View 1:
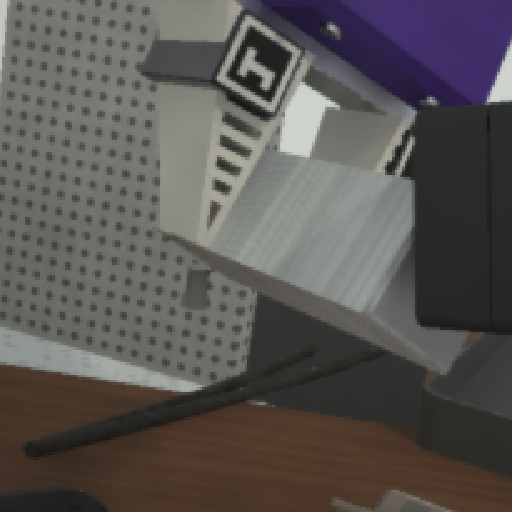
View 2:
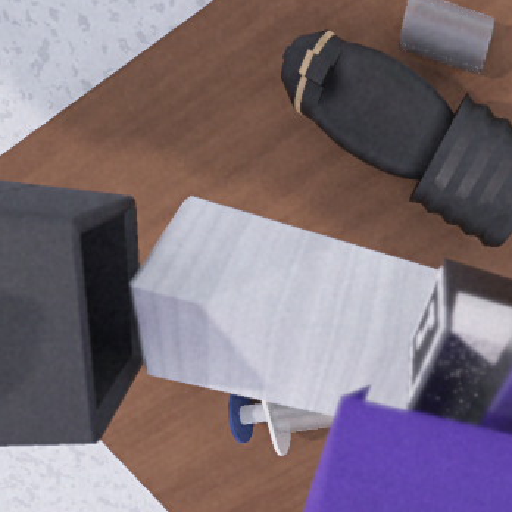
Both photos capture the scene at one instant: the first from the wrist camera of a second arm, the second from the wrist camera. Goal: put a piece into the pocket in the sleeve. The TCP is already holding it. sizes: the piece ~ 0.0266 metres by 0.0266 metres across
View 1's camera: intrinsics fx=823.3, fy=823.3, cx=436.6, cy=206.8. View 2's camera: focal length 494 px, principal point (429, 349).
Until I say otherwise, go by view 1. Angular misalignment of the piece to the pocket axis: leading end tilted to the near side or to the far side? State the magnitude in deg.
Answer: 9° to the near side
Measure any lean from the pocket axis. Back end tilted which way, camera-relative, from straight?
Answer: Away from the camera.
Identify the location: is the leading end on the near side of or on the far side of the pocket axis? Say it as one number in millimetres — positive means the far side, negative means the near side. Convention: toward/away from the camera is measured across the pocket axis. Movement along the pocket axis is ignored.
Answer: -1
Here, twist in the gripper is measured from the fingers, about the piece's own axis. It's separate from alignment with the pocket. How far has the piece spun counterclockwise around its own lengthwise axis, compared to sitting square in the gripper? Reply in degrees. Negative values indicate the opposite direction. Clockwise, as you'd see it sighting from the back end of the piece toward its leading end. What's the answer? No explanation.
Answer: 11
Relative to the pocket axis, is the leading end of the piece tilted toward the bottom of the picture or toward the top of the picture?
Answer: down
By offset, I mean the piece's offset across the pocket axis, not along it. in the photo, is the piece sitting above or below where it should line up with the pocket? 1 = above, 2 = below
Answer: 2
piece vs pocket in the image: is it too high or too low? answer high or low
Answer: low
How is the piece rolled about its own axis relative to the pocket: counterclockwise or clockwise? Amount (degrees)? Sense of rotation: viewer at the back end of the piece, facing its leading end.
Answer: 32° counterclockwise
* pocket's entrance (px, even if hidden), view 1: (473, 218)
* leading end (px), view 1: (445, 284)
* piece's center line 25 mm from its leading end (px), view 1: (361, 256)
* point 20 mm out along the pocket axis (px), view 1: (388, 219)
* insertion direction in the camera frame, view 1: [0.81, -0.02, -0.59]
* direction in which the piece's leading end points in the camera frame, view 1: [0.69, 0.17, -0.71]
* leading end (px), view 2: (164, 285)
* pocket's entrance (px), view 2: (118, 308)
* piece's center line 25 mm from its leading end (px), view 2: (287, 317)
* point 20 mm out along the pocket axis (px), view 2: (237, 314)
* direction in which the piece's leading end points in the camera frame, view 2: [-0.95, -0.25, -0.21]
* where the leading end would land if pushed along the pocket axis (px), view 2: (133, 283)
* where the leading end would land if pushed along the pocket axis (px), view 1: (469, 286)
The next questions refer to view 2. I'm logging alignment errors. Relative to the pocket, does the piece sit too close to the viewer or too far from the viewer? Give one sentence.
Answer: It sits too far from the viewer.
